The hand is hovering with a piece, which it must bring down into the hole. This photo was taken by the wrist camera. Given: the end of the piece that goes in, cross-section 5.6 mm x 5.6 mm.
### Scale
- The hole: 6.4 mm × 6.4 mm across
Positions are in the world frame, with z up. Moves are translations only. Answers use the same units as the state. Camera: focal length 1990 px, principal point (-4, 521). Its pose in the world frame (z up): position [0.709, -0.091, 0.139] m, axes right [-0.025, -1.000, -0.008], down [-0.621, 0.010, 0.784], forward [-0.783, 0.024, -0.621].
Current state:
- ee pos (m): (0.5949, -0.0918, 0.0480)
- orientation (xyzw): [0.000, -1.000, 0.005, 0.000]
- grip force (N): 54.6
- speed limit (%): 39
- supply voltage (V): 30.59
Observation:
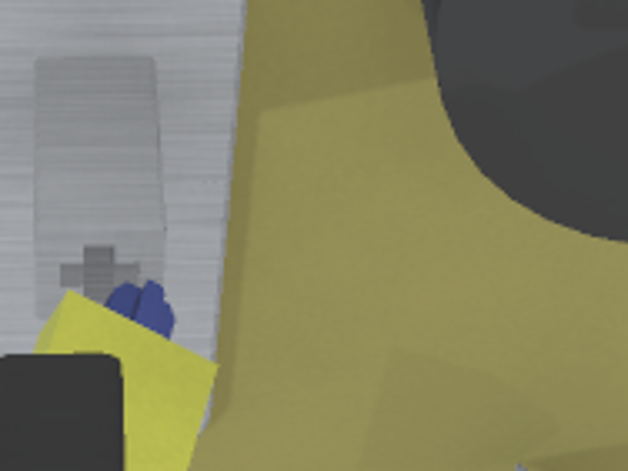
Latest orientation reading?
[0.000, -1.000, 0.005, 0.000]
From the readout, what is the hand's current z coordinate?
0.0480 m
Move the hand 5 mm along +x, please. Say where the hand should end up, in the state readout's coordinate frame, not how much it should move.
(0.5999, -0.0918, 0.0480)
